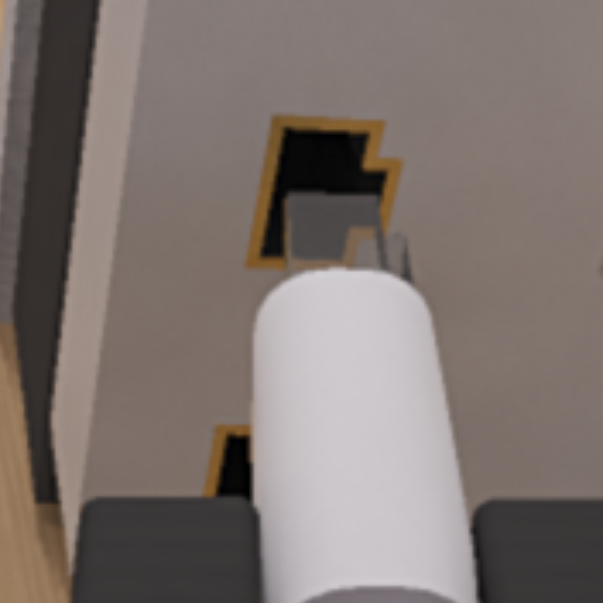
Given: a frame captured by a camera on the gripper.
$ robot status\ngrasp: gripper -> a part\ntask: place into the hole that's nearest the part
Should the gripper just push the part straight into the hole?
No. Tilt the part's back end 8° right and 5° away from the camera, pivoting on its leading end. Roll it 8° clockwise, as seen from its back end. Move the part 0.8 mm right and 1.7 mm away from the camera. Then push it straight in.
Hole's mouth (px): (313, 195)
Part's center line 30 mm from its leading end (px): (353, 521)
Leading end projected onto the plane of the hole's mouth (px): (298, 183)
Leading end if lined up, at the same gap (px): (345, 273)
